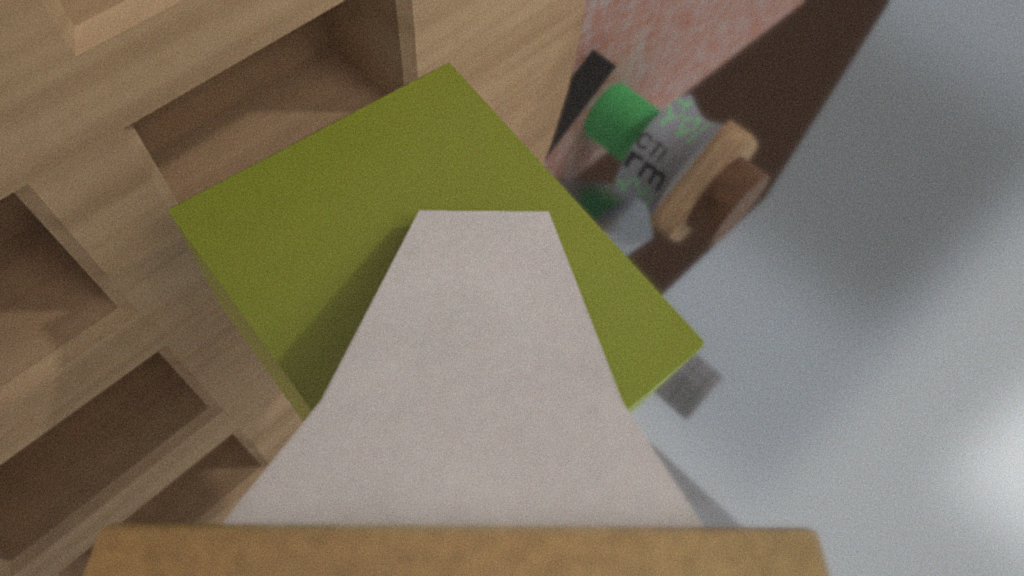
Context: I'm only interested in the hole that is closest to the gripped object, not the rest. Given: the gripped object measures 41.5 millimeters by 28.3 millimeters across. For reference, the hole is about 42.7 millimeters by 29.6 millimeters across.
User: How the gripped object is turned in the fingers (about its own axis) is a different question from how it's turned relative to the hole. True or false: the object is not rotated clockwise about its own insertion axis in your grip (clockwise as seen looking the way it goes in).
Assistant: True
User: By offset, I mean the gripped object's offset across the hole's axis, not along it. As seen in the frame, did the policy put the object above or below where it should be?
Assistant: Below
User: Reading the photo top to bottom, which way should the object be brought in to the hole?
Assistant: Toward the top
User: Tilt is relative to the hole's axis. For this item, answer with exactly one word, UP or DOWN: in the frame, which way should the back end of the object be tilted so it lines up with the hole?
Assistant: UP
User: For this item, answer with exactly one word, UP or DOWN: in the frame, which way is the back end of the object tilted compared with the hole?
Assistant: DOWN
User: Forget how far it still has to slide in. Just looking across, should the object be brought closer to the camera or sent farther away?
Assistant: farther away
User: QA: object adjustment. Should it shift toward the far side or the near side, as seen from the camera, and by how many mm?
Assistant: Far side, 1.8 mm
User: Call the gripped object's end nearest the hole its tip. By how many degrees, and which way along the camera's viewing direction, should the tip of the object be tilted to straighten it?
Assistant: 3.8° away from the camera
